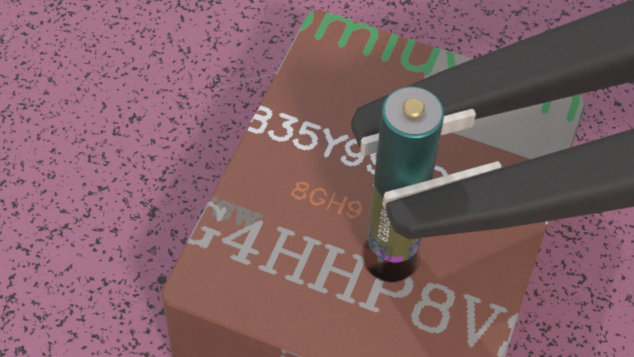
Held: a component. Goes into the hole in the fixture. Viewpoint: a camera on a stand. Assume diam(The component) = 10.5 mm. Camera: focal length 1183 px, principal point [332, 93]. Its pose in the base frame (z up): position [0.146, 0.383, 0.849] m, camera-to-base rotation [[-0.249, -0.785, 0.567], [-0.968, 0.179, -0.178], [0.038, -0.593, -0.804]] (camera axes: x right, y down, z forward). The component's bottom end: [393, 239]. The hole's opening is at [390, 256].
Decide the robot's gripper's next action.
It's lined up and straight, so push it straight in.
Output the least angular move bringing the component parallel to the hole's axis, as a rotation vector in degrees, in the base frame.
[0, 0, 0]
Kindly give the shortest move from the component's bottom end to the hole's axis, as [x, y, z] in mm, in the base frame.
[0.1, 0.0, 0.0]
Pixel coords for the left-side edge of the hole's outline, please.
[363, 251]
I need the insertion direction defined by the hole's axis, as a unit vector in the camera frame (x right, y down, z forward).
[-0.04, 0.59, 0.80]
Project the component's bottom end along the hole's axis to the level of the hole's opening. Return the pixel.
[391, 256]
